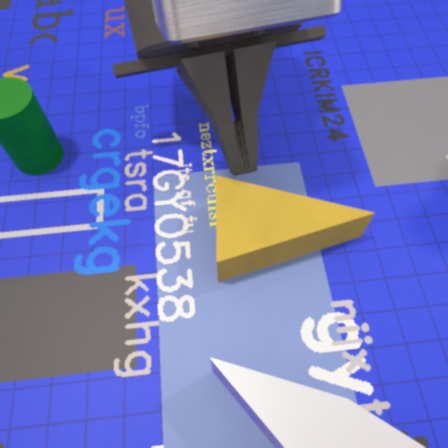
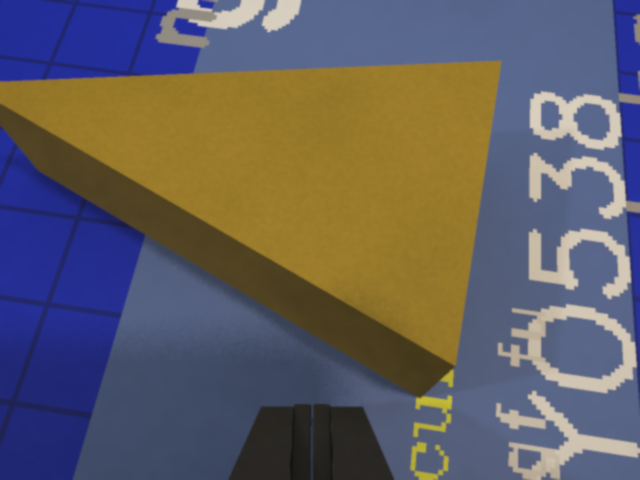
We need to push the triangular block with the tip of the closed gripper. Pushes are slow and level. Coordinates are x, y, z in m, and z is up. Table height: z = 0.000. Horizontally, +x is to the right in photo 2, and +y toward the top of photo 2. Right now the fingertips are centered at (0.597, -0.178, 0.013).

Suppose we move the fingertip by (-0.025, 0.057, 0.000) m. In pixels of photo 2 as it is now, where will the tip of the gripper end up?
(175, 101)

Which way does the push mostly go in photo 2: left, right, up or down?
up

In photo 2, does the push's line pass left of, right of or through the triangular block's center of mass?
Left of it

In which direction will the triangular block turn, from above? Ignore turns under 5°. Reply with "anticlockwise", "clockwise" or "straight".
clockwise

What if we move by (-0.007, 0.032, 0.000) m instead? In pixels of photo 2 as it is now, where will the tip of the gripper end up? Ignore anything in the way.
(272, 227)
